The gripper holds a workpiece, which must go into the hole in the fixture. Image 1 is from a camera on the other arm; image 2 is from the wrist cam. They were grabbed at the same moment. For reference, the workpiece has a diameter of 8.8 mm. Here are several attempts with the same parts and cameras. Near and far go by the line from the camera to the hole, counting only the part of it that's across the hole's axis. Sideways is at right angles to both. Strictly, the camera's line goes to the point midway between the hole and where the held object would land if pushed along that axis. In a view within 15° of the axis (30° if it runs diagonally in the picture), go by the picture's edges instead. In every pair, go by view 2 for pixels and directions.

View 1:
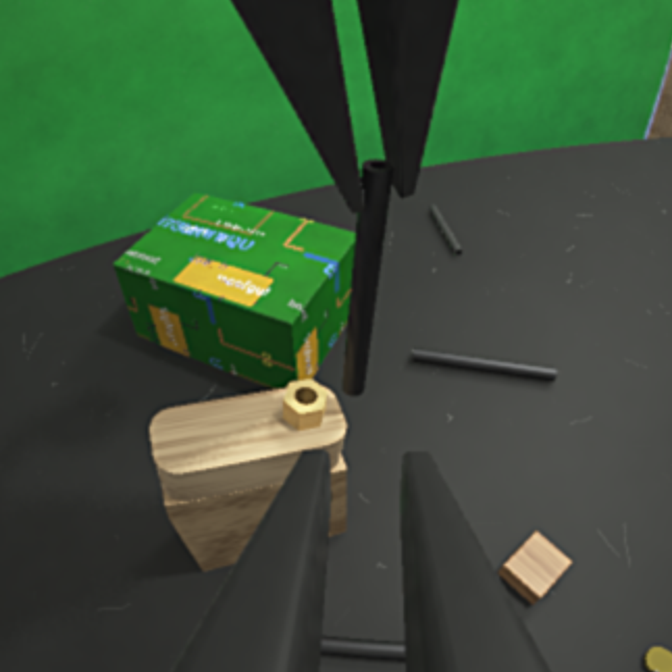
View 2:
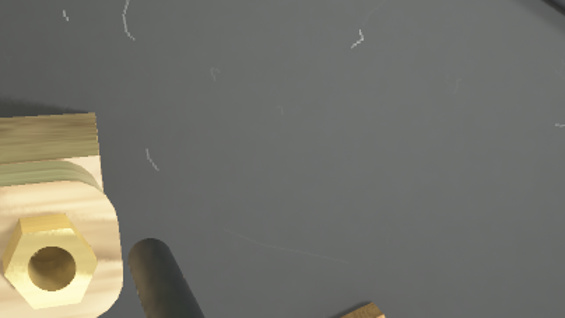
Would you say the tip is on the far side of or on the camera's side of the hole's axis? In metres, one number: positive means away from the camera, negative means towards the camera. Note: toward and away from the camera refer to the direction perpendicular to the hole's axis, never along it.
0.0064
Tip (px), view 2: (150, 259)
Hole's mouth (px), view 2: (52, 269)
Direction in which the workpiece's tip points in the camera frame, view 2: [-0.27, -0.37, 0.89]

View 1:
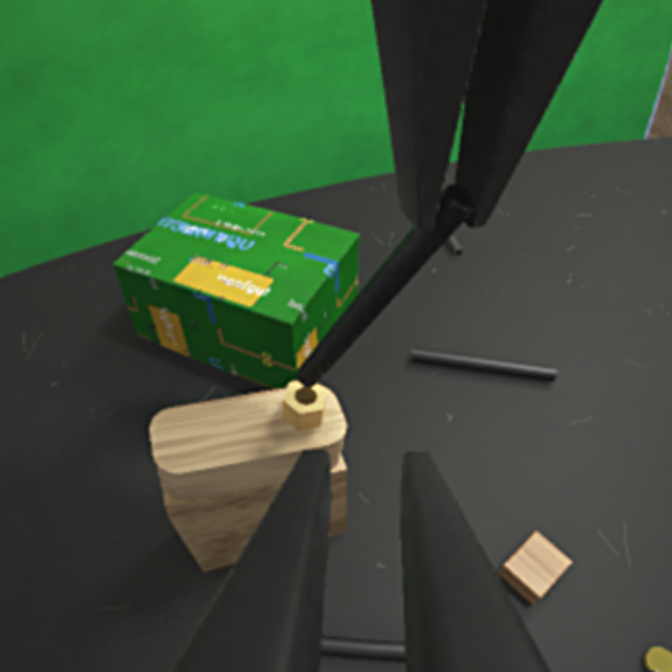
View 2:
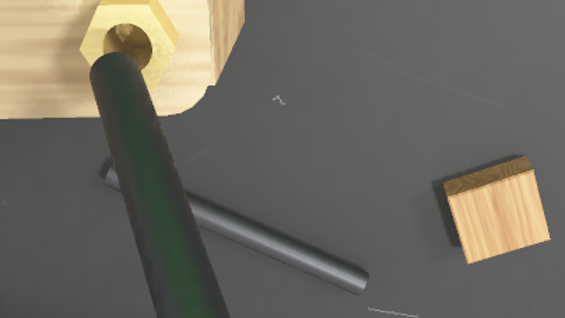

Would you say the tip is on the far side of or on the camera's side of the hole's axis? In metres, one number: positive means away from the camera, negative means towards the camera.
0.0016
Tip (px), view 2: (115, 75)
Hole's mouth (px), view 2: (127, 48)
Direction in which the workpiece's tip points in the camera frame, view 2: [-0.30, -0.72, 0.63]
